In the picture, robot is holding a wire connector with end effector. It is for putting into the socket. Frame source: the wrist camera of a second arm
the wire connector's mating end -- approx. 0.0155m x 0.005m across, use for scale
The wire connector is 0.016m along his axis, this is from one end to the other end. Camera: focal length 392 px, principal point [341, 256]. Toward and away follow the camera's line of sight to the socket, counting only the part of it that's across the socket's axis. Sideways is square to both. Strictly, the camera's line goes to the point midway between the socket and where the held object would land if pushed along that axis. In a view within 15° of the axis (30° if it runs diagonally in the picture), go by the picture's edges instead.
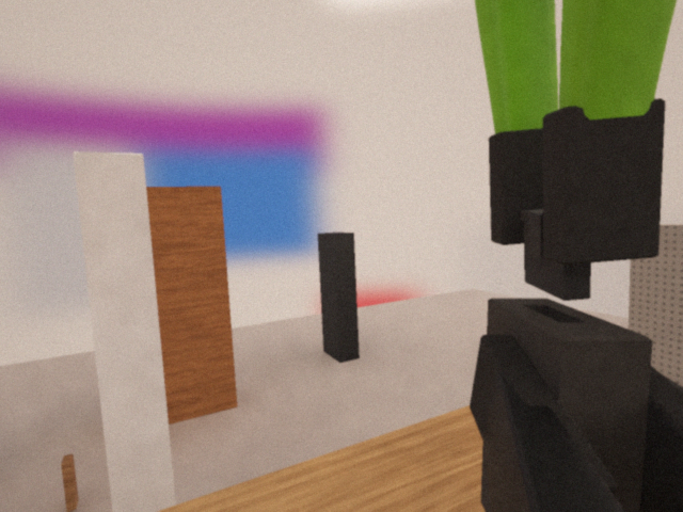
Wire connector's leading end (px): [554, 290]
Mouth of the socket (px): [551, 312]
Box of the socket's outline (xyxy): [521, 304, 587, 322]
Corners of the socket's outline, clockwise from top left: [521, 304], [544, 304], [587, 322], [559, 322]
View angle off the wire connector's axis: 75°
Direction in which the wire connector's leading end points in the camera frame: [0.08, 0.98, 0.16]
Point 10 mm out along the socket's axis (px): [553, 265]
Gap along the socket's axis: 5.3 mm
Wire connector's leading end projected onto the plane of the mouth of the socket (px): [552, 315]
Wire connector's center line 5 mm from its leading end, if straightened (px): [555, 265]

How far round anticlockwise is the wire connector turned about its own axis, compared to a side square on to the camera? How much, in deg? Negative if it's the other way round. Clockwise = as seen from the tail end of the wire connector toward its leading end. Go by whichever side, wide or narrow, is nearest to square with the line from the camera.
28

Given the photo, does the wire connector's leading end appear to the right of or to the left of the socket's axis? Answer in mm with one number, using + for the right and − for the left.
0.4

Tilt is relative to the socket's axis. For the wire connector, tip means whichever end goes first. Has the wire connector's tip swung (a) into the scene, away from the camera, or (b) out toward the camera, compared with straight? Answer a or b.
a

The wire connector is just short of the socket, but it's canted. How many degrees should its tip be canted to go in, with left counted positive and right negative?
+2°

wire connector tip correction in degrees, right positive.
-2
